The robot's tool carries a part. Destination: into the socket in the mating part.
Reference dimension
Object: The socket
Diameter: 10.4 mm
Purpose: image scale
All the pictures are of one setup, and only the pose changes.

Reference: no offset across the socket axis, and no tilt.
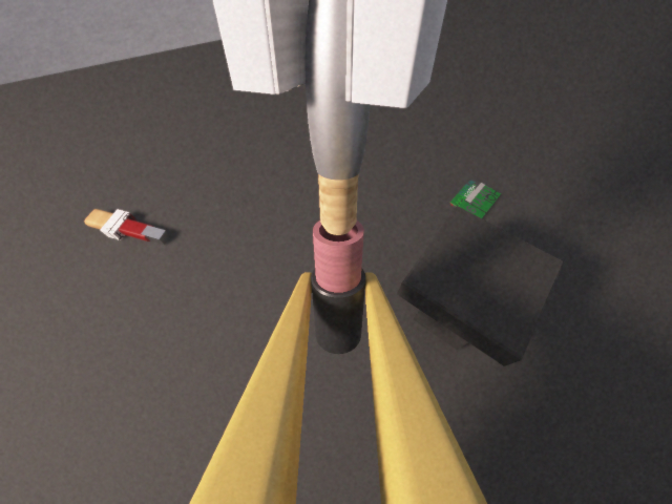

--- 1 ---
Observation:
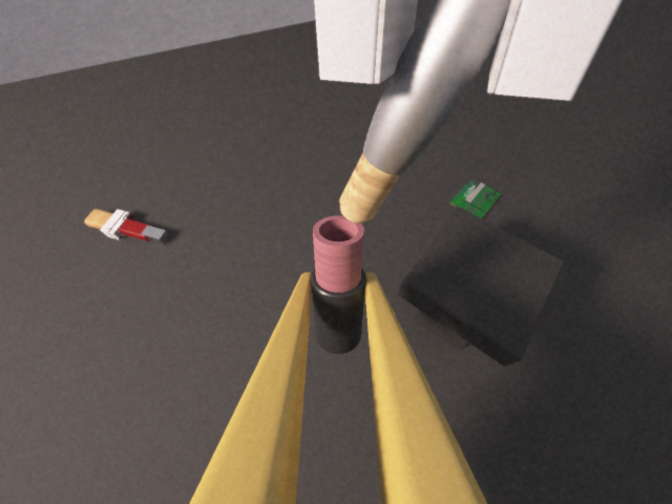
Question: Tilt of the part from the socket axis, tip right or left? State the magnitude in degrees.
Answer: Left, 22°

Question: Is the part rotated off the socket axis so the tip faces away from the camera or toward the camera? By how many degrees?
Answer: Away, 9°

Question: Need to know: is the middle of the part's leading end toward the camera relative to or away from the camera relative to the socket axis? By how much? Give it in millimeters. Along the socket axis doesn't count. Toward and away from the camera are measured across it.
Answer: Toward, 1.8 mm

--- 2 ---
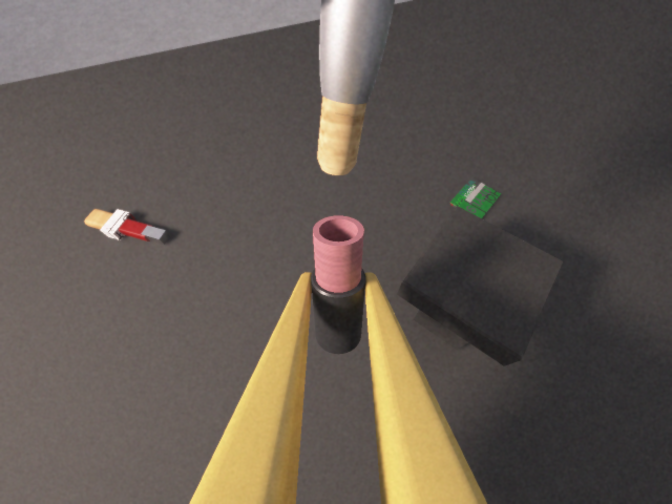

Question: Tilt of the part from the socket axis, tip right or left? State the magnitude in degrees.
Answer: Left, 7°

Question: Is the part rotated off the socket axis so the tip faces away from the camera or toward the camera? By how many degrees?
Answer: 0°

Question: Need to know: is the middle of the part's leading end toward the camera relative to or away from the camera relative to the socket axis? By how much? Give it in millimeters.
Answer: Away, 3.5 mm
